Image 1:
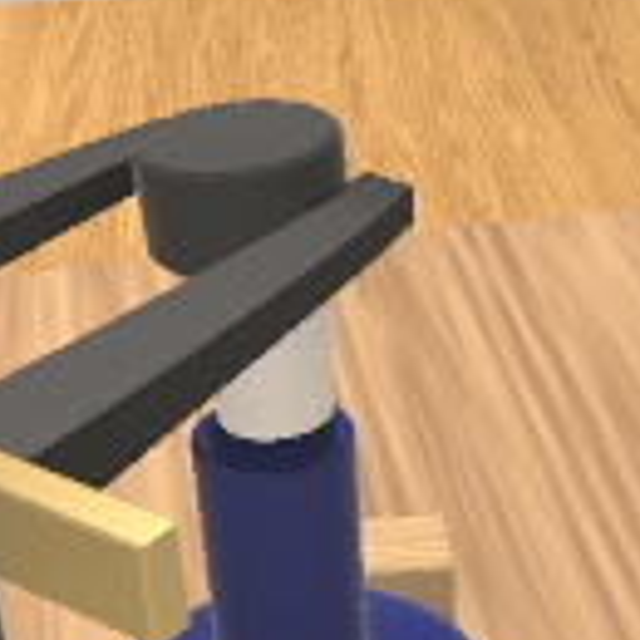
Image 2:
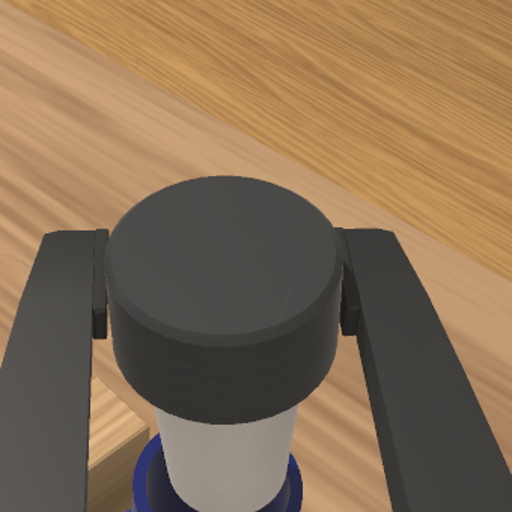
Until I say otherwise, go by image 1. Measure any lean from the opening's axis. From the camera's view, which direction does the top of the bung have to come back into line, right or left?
Right
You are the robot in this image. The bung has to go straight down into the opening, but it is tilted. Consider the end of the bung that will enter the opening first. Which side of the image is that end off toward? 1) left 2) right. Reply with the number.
2
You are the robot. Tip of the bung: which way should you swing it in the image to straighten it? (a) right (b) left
b
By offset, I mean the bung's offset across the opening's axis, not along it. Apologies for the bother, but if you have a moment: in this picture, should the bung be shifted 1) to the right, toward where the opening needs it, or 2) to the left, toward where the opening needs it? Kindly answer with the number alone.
2
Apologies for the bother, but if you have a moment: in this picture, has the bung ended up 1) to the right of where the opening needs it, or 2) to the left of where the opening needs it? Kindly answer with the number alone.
1
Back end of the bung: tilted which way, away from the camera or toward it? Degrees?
Away from the camera, 2°
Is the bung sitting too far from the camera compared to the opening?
No
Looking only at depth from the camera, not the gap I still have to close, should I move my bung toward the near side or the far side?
Toward the far side.
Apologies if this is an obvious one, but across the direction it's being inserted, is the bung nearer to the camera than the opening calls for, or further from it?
nearer
